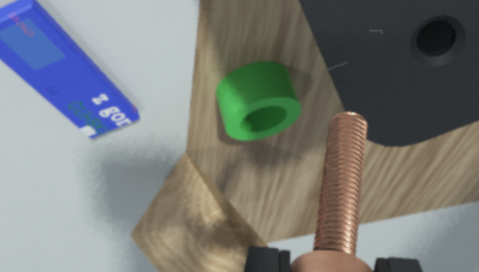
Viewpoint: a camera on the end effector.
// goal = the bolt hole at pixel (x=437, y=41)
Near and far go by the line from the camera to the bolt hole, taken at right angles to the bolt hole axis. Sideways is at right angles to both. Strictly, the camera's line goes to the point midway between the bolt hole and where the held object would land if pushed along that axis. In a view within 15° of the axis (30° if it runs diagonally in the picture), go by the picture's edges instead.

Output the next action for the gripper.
Swing the held fastener's tail end 18° to the right and 11° toward the viewer, pivoting on its tip. Shift the held fastener 17.6 mm to the right and 1.8 mm toward the viewer. Then guide it straight in.
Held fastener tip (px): (348,124)
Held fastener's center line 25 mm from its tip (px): (334,251)
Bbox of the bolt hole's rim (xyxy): [418, 22, 457, 59]
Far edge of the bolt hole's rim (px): (444,57)
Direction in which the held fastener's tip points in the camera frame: [0.23, -0.77, 0.60]
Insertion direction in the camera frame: [0.06, -0.54, 0.84]

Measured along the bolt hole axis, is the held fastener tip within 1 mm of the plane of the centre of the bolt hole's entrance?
No
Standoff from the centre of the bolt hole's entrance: 9.1 mm
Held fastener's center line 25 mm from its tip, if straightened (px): (376,211)
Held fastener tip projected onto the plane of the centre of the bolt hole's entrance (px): (340,99)
